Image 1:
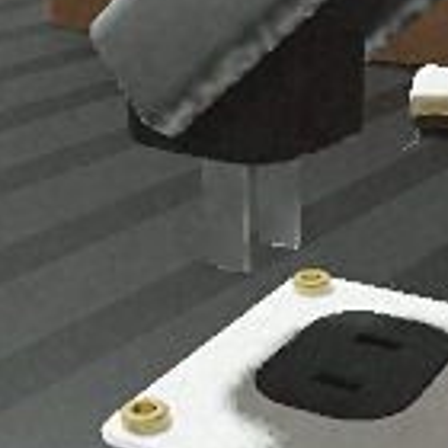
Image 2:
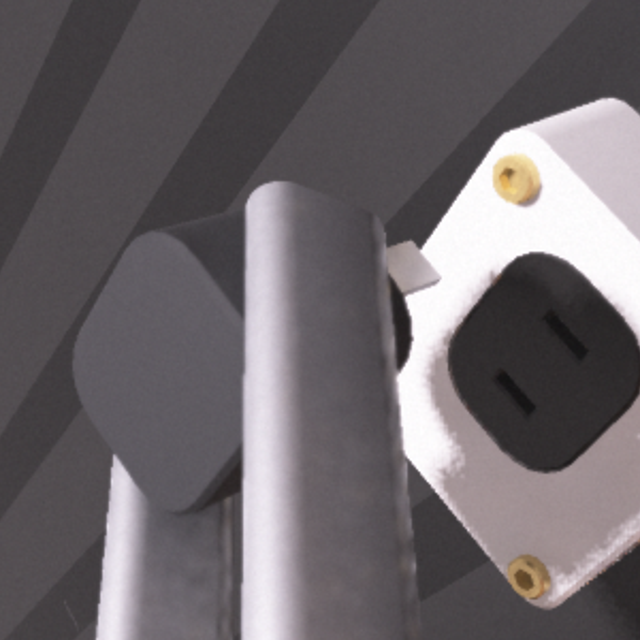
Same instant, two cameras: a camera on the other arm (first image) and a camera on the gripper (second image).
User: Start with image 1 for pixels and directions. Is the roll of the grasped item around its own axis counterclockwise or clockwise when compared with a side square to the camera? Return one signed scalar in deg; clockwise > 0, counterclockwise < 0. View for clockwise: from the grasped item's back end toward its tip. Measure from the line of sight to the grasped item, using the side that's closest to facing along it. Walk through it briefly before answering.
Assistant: Across its tip, its midline runs from (236, 252) to (273, 260)
Square to the camera, that would run from (232, 256) to (277, 256)
So it's rolled about 35° clockwise
So: 35
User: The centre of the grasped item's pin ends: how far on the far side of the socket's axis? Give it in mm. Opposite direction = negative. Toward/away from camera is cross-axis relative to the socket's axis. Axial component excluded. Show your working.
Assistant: Image 1: tip at (255, 256), socket at (358, 360)
Image 2: tip at (399, 294), socket at (538, 366)
Let g be the gap along the axis, d the offset away from image 1's camera, and s the offset to the right in image 1
s ≈ -13.8 mm
In image 1 it looks 15.2 mm out along the axis: 0.86 g + 0.5 d + 0.03 s = 15.2
In image 2 it looks 10.7 mm out along the axis: 0.66 g - 0.52 d - 0.54 s = 10.7
Solving: g = 12.5 mm, d = 9.7 mm
So: 9.7
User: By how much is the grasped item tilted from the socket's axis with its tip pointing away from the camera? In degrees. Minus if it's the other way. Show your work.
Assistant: If it were straight, the grasped item would be seen about 66° from end-on
It's seen about 71° from end-on
Its back end leans 71 - 66 = 5° away from the camera, so its tip points towards the camera
So: -5
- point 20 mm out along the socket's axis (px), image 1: (355, 230)
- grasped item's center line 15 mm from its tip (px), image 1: (251, 150)
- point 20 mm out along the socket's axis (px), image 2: (440, 419)
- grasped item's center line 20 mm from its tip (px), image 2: (294, 332)
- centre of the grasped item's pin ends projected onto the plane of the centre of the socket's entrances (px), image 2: (460, 267)
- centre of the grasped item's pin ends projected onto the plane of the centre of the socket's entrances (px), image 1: (262, 332)
